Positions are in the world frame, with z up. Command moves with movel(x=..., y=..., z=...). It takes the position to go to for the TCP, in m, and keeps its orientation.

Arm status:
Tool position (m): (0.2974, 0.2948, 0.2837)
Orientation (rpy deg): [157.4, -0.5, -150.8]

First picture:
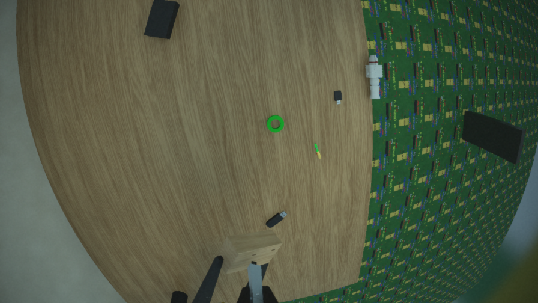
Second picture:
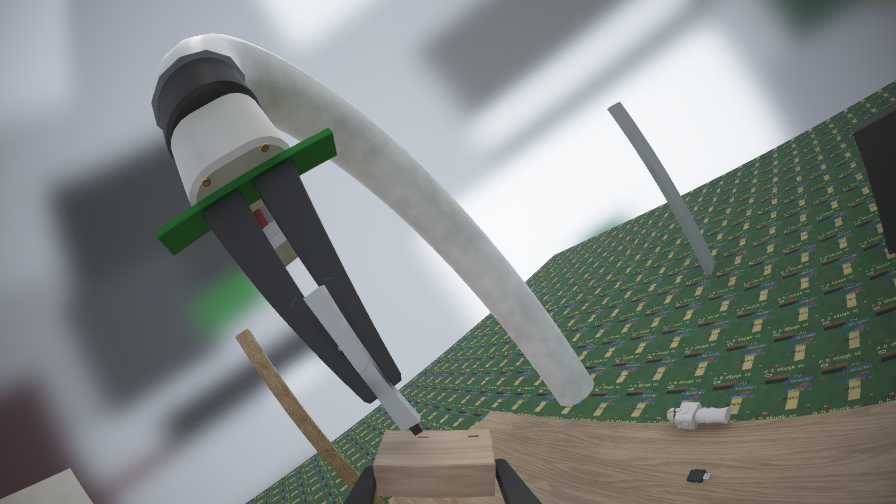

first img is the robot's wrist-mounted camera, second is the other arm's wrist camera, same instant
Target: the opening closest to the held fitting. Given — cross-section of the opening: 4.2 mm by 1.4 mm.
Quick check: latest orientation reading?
[157.4, -0.5, -150.8]
